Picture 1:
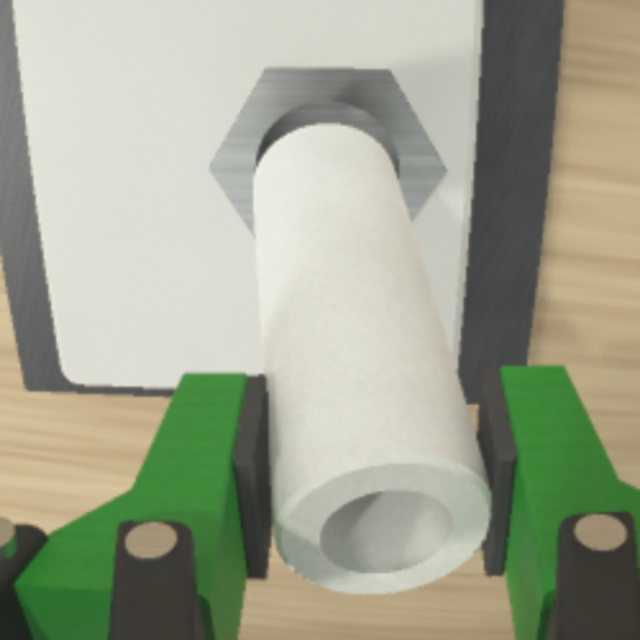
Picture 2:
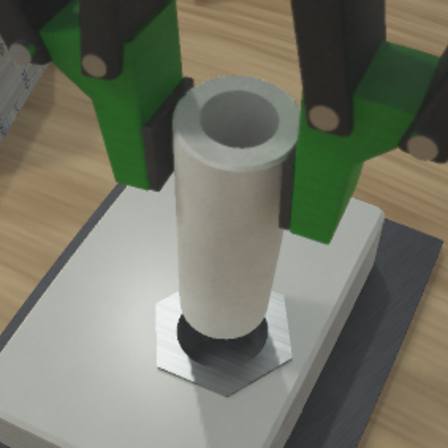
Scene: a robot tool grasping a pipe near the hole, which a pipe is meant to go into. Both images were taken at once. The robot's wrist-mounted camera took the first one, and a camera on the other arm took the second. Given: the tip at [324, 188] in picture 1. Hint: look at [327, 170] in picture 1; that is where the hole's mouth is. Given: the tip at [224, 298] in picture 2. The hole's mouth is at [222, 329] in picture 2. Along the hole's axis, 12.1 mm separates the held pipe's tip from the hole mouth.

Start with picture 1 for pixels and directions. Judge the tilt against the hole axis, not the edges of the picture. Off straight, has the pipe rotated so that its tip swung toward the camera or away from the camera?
Toward the camera
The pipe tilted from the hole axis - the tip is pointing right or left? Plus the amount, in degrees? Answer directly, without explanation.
Left, 7.6°
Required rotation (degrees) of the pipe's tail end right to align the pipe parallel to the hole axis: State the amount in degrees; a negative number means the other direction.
-7.6
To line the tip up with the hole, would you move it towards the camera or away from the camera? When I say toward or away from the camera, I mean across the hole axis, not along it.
Away
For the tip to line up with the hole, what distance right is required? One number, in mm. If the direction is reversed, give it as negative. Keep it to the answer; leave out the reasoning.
0.2
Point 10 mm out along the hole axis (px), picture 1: [325, 192]
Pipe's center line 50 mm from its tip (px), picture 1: [362, 397]
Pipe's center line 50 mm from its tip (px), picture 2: [233, 187]
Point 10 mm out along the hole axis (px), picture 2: [221, 308]
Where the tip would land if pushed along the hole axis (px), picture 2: [224, 324]
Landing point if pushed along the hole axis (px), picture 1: [326, 161]
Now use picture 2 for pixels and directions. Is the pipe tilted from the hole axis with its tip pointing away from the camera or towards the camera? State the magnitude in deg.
Away, 9.9°
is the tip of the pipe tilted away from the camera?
yes
